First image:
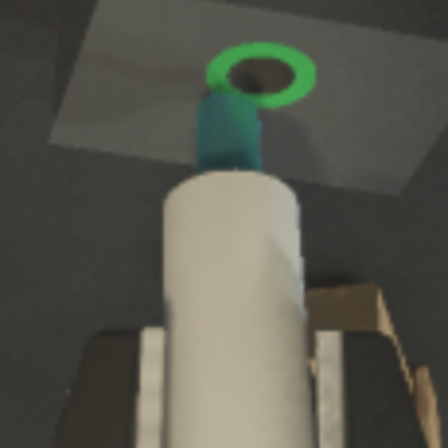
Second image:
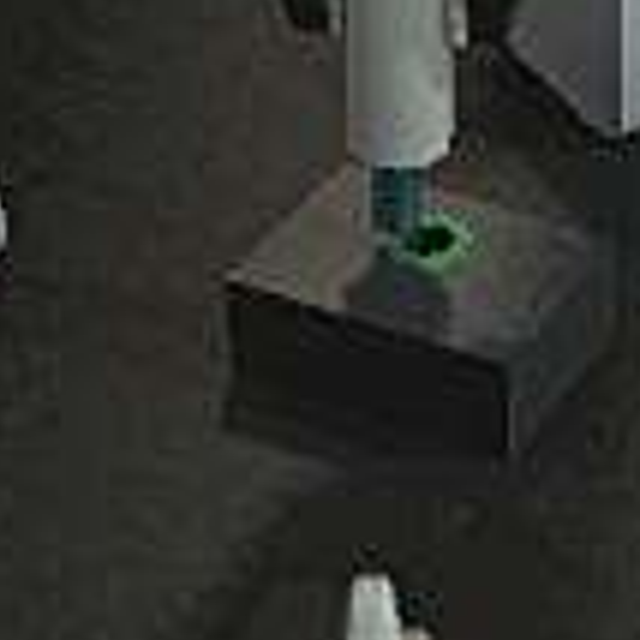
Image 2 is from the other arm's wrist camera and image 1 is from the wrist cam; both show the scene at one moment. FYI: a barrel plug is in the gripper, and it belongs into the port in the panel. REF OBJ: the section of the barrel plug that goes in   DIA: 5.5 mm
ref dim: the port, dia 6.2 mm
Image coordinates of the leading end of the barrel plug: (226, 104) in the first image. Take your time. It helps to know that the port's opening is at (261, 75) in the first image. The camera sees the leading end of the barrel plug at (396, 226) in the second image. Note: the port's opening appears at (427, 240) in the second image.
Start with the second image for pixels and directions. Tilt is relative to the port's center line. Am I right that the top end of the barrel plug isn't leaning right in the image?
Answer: No
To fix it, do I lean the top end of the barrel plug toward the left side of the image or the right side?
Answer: Left side
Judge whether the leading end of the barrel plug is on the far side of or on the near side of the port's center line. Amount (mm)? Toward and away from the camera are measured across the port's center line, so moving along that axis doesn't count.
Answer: 0.3 mm to the near side
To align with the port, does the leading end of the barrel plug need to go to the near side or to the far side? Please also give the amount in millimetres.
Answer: 0.3 mm to the far side
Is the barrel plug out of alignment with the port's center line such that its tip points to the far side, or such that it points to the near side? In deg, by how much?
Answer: 2 degrees to the near side
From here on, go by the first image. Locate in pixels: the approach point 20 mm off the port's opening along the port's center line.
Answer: (263, 276)
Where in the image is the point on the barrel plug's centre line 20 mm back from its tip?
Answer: (234, 303)
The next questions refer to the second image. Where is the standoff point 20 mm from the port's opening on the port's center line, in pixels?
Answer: (421, 87)
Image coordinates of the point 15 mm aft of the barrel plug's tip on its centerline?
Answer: (398, 110)
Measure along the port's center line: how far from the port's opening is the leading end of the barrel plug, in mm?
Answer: 2.3 mm
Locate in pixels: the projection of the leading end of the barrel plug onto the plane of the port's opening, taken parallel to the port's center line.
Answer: (397, 243)
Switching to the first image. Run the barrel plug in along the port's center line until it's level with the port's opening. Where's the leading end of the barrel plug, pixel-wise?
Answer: (226, 83)
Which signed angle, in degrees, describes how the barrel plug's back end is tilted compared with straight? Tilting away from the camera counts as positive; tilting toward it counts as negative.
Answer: -2°
